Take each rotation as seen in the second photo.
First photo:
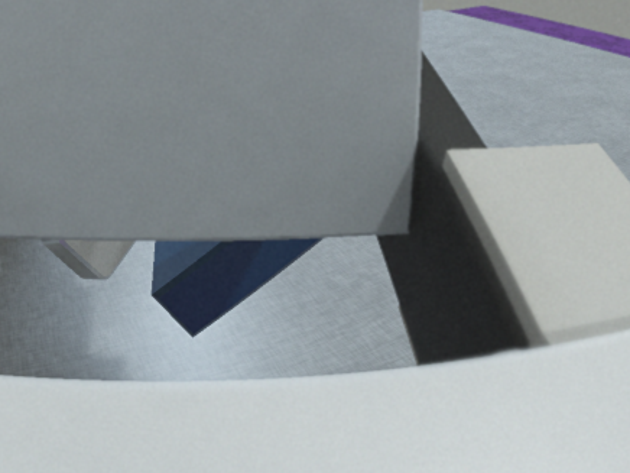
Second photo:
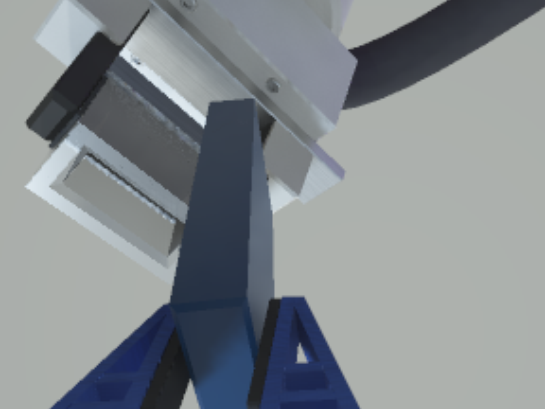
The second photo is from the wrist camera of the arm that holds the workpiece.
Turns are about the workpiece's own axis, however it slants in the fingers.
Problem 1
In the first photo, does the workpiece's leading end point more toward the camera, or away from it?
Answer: toward
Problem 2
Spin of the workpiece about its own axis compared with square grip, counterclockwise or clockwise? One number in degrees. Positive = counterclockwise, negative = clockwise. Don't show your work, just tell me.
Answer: 0
